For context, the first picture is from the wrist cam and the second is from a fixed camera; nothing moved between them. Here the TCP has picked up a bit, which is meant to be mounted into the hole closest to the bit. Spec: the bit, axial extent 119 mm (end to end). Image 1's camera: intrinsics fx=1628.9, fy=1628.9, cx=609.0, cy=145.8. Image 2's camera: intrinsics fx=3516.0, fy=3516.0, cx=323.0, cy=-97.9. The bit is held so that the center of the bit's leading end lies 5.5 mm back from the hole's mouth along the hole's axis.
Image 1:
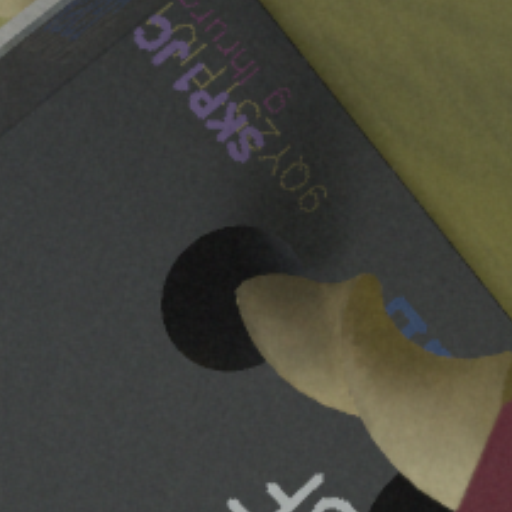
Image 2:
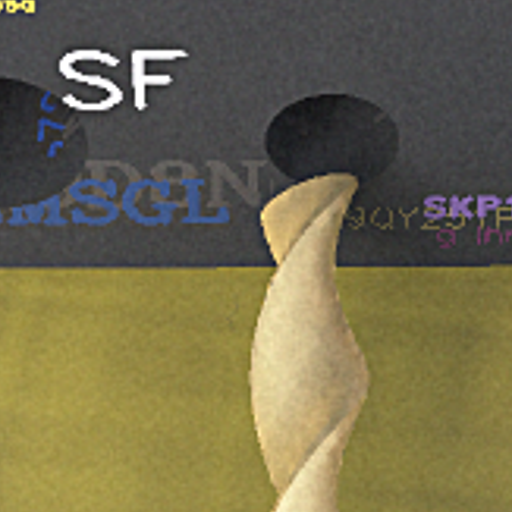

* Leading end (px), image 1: [295, 304]
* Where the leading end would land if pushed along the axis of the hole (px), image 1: [278, 293]
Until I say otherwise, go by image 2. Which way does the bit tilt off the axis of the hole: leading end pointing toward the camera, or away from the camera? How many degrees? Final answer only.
0°
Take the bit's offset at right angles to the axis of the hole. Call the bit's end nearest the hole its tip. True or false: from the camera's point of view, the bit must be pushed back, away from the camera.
False
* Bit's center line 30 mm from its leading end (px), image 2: [310, 412]
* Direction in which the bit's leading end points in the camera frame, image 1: [-0.48, -0.12, 0.87]
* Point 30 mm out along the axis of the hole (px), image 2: [332, 348]
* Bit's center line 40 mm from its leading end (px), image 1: [455, 410]
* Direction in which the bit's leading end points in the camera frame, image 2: [-0.01, -0.67, 0.74]
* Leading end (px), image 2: [309, 200]
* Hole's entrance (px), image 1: [235, 298]
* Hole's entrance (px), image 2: [332, 141]
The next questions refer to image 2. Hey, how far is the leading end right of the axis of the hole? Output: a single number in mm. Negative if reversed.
-3
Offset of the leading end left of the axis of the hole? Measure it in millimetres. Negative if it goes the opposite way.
3
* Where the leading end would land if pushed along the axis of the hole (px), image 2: [309, 164]
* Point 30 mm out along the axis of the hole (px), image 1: [335, 372]
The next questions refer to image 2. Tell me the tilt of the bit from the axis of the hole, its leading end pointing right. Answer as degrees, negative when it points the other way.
0
